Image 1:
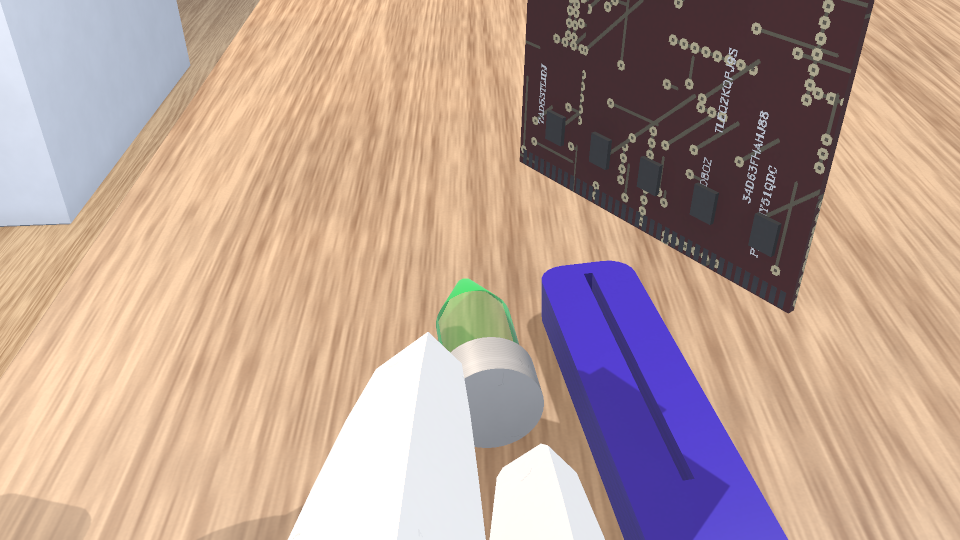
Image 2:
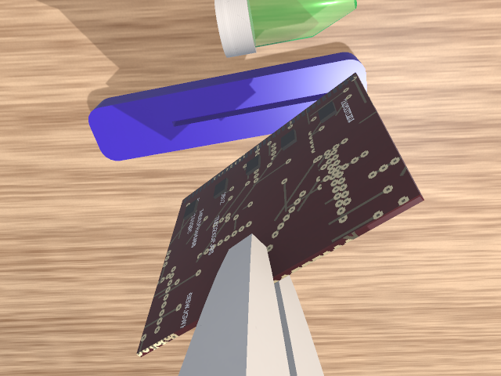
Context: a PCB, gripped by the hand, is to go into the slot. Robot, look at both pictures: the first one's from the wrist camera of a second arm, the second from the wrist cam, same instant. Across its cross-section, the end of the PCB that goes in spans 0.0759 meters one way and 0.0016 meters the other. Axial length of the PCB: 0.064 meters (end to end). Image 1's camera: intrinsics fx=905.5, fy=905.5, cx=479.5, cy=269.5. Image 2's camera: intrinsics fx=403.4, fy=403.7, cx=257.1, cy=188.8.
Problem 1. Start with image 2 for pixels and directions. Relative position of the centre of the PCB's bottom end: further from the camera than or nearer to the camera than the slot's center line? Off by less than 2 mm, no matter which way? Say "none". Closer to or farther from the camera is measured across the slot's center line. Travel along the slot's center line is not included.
none

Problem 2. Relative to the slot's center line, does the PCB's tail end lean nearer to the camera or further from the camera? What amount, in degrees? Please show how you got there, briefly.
Leading end at [261, 144]
30 mm back along its center line: [259, 195]
If it were straight, that would be at [261, 189]
The difference has a component of 5.3 px further from the camera
At about 3.05 px/mm, that's 5.3 / 3.05 = 1.7 mm
Its tail end leans asin(1.7 / 30) = 3° that way, so its leading end points nearer to the camera
=> Further, 3°

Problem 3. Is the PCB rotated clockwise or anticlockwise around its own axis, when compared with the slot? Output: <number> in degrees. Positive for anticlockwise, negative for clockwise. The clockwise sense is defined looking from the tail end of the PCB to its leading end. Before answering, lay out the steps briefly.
Across its leading end, its midline runs from [187, 198] to [352, 77]
Matched to the slot, that would run from [160, 160] to [369, 126]
So it's rolled about 29° anticlockwise
=> 29

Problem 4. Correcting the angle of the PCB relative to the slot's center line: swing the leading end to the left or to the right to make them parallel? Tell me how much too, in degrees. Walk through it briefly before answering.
Leading end at [261, 144]
30 mm back along its center line: [259, 195]
If it were straight, that would be at [261, 189]
The difference has a component of 2.0 px to the left
At about 3.59 px/mm, that's 2.0 / 3.59 = 0.6 mm
Its tail end leans asin(0.6 / 30) = 1° that way, so its leading end points to the right
=> Left, 1°

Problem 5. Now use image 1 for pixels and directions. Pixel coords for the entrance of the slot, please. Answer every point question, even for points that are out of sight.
[630, 360]

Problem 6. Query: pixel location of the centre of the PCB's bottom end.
[639, 227]

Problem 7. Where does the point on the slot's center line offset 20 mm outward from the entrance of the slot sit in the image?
[635, 288]

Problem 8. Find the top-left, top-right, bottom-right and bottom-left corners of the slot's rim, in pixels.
[584, 275], [593, 274], [692, 475], [681, 477]

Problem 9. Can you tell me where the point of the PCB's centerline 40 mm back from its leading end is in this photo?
[664, 42]

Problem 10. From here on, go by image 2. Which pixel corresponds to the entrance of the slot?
[261, 107]

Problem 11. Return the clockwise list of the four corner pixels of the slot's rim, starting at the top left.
[173, 121], [351, 88], [351, 93], [175, 126]

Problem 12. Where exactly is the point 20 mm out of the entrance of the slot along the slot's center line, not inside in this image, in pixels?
[261, 126]

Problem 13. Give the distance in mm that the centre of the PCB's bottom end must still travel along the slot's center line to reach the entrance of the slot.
35.4 mm

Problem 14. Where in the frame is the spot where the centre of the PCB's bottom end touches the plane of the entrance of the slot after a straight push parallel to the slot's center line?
[261, 107]

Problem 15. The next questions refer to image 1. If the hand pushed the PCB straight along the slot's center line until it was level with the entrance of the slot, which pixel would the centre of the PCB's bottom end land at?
[630, 360]
